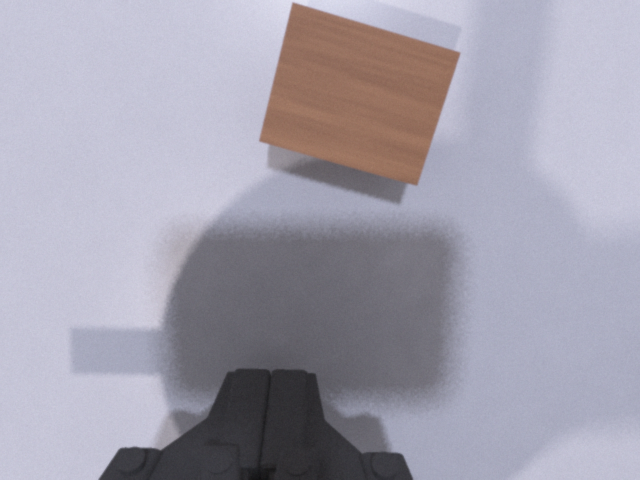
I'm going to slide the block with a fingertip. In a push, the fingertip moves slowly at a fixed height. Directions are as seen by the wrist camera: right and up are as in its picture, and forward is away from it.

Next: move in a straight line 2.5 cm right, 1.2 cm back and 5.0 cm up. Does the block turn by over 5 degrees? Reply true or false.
true

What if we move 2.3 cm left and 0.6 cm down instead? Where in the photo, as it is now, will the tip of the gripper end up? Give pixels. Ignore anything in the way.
(170, 415)
